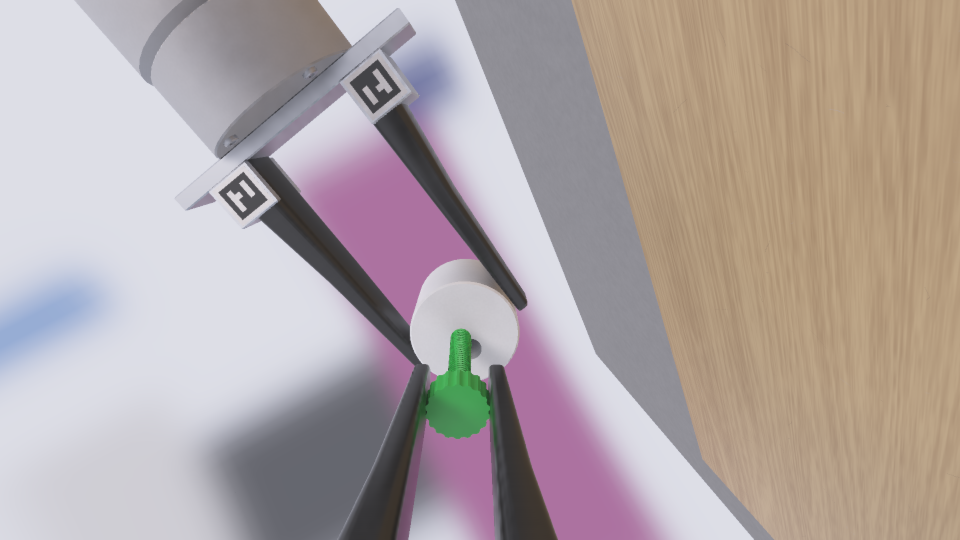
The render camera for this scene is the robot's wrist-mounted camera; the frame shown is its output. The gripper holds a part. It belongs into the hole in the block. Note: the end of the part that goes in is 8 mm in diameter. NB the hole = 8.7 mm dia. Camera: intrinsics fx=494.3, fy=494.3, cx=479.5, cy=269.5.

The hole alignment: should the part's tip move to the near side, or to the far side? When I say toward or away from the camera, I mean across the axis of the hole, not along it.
Far side
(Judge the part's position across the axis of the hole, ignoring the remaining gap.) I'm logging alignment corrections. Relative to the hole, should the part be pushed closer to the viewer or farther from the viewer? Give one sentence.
It should be pushed farther from the viewer.
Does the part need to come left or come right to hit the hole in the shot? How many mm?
Right, 3.7 mm
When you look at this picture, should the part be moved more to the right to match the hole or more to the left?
right
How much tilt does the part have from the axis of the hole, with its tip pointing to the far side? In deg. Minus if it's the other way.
-4
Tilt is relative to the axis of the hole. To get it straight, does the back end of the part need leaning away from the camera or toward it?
Toward the camera
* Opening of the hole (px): (470, 349)
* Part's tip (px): (461, 337)
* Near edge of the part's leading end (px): (461, 328)
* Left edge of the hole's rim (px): (458, 348)
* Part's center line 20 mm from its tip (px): (459, 365)
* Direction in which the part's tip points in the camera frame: [-0.01, -0.35, 0.94]
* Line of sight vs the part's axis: 28°
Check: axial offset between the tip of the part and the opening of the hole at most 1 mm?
Yes
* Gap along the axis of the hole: 0.4 mm
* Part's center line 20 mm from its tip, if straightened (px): (459, 362)
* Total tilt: 4°
